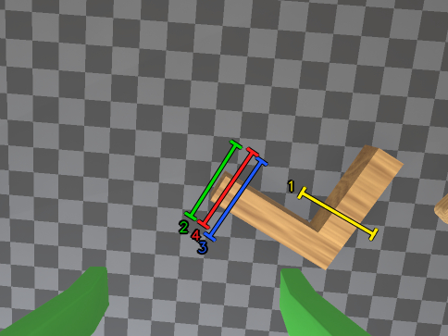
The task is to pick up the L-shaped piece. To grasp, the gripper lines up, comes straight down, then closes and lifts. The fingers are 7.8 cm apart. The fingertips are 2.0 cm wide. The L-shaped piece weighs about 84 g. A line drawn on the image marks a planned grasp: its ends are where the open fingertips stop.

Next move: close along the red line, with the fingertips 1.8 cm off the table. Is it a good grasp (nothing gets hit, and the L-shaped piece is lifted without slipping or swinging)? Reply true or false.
true
